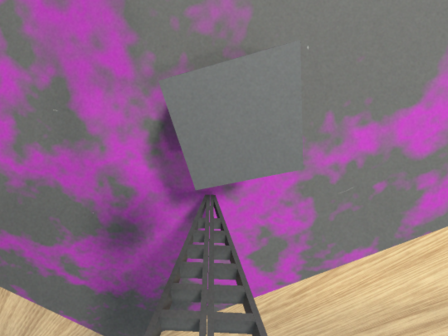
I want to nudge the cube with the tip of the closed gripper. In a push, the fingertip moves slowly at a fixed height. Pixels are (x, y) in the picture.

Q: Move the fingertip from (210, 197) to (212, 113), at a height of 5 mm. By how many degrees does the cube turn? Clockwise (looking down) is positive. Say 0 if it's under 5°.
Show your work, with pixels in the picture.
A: In the picture, it goes mostly up.
The center of mass is at (232, 114). Projected to the push's height, it's at (229, 107).
The push's line passes left of the center of mass.
Pushing up, left of the center of mass, turns it clockwise.
Answer: 20
